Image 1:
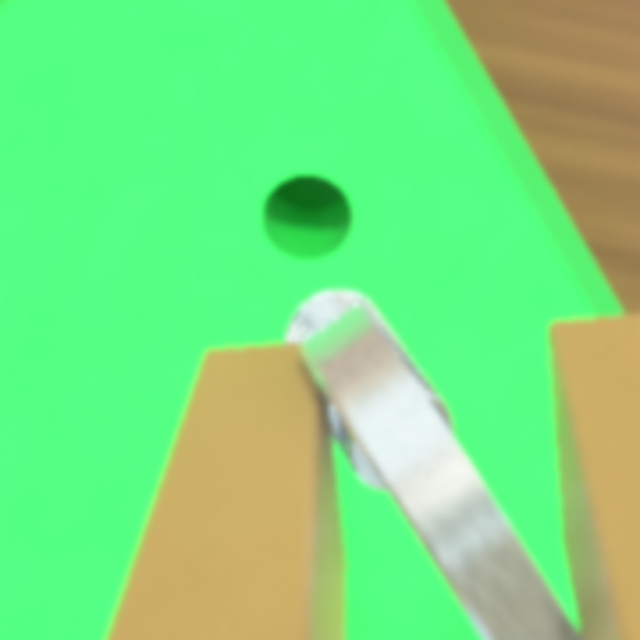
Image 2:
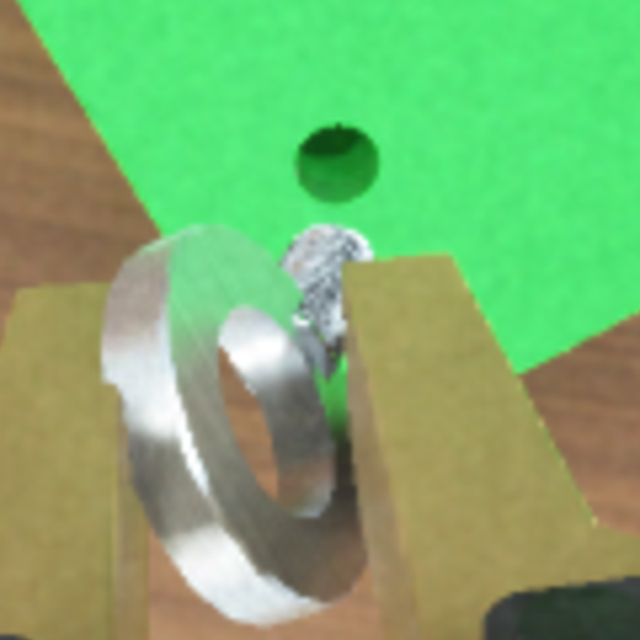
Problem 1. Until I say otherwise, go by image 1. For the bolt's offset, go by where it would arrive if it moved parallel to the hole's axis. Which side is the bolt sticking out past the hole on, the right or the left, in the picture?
right

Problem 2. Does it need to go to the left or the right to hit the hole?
left

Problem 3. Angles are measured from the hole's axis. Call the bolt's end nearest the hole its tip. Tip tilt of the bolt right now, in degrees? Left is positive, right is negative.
+17°
